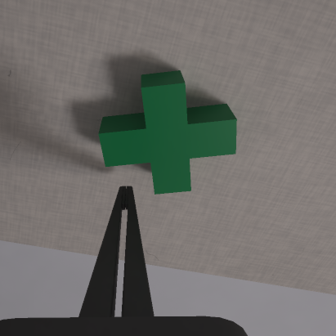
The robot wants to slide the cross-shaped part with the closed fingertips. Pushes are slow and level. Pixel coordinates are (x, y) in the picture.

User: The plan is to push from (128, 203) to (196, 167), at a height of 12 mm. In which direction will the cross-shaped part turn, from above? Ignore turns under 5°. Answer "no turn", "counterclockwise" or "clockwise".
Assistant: counterclockwise
